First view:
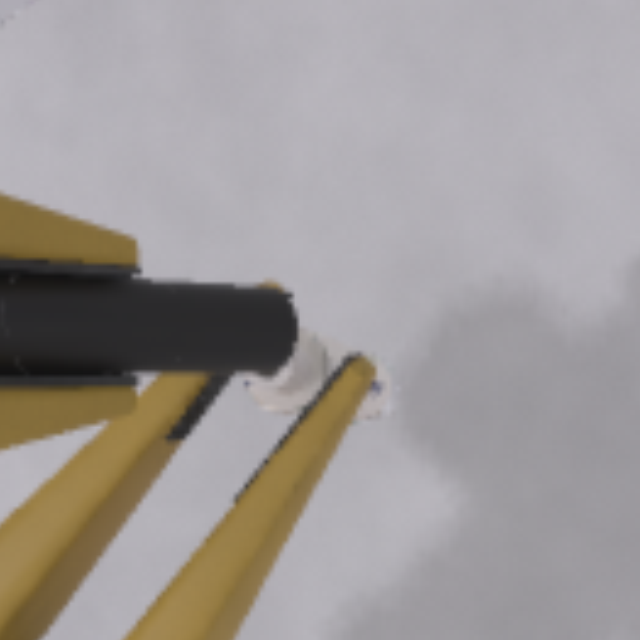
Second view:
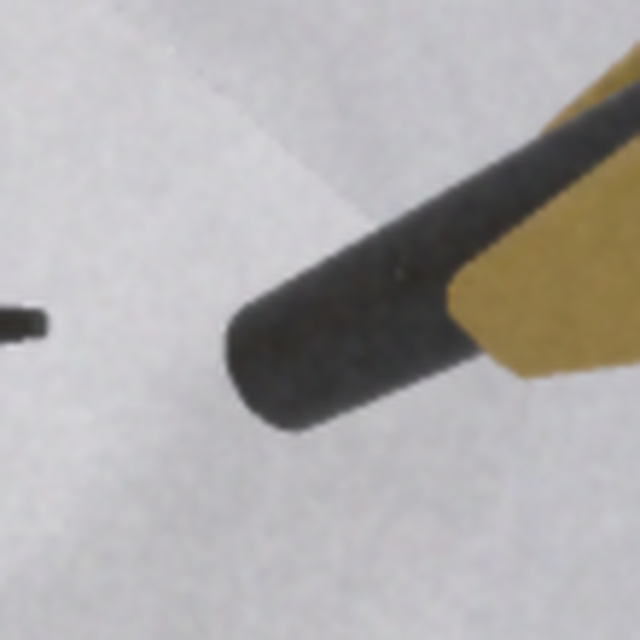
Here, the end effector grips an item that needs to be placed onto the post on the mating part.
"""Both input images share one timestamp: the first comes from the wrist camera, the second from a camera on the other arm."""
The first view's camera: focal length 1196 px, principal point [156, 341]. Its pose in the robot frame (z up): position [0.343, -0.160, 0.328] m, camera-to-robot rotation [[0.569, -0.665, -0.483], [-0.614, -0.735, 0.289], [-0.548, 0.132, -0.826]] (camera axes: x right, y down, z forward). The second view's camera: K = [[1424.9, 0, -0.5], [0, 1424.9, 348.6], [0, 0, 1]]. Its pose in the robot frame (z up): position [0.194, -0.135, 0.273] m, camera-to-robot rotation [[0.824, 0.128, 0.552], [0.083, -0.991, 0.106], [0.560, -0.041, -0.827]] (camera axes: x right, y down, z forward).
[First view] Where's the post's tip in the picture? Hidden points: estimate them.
[253, 361]
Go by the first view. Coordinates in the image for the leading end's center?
[267, 330]
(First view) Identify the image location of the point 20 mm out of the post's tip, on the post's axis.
[212, 352]
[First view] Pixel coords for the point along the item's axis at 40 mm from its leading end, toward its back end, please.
[14, 323]
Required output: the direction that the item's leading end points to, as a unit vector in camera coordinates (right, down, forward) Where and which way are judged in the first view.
[0.75, 0.01, 0.66]
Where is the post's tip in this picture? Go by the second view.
[40, 324]
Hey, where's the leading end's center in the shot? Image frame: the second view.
[278, 365]
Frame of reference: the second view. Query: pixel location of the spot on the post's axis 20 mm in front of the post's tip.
[250, 321]
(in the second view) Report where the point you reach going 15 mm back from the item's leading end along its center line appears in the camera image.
[410, 300]
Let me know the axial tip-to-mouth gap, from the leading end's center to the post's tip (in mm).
18.9 mm
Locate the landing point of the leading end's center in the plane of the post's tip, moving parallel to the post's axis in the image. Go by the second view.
[86, 364]
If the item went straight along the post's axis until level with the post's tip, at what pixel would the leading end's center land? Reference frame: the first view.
[300, 341]
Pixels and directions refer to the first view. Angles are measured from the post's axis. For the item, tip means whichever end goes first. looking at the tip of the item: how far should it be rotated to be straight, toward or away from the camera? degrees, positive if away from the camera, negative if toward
+27°
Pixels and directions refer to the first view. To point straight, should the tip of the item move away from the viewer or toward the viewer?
away
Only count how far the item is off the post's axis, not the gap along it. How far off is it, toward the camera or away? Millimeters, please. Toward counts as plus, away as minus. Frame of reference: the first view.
+6.0 mm
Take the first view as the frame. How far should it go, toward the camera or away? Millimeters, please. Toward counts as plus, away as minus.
-6.0 mm
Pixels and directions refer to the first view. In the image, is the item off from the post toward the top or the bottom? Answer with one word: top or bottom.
top
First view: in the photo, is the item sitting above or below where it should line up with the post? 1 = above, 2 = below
1
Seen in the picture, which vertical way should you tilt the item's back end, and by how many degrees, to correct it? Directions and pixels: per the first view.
Up, 10°
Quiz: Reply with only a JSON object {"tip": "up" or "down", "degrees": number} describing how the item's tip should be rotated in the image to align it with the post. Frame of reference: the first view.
{"tip": "down", "degrees": 10}
